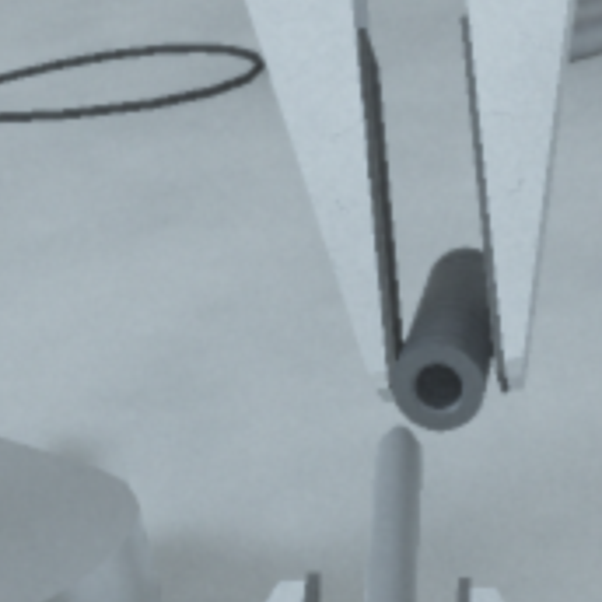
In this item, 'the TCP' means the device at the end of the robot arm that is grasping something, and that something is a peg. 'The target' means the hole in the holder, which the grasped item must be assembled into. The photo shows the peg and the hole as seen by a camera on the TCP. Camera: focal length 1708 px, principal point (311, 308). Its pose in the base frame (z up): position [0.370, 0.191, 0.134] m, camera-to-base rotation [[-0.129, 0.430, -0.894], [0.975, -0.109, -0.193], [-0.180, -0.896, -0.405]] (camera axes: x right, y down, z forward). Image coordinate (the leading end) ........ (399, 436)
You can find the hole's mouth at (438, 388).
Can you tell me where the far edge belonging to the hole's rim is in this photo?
(431, 409)
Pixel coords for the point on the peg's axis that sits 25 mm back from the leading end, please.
(392, 562)
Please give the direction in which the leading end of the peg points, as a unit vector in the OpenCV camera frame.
[0.07, -0.43, 0.90]
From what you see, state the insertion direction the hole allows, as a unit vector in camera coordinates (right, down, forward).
[0.18, -0.34, 0.92]
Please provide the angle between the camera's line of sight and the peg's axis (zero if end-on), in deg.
30 degrees
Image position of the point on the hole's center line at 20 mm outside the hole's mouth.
(417, 461)
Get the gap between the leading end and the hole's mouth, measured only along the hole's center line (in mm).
8.3 mm
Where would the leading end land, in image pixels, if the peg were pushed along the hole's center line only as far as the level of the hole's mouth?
(408, 407)
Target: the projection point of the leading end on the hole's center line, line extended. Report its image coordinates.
(429, 417)
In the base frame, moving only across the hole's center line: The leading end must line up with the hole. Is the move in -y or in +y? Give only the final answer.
+y
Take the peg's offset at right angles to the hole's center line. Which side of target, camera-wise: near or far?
Far.
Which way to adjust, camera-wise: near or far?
Near.
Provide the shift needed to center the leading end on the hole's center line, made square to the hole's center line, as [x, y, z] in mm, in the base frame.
[-0.1, 3.8, 2.1]
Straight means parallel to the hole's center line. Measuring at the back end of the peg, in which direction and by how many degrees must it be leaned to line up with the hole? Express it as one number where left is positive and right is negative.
+7°
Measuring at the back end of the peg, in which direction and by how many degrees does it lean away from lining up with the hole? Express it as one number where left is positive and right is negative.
-7°
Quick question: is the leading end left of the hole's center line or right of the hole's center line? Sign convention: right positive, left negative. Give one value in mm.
-2.6
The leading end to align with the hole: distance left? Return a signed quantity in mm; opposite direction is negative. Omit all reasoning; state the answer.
-2.6
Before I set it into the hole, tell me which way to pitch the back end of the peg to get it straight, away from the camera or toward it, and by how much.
Toward the camera by 4°
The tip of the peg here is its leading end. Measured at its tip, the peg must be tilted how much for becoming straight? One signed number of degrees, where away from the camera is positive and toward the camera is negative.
+4°
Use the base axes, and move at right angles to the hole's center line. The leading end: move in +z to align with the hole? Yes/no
yes
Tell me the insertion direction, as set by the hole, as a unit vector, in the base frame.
[-0.99, 0.03, -0.10]
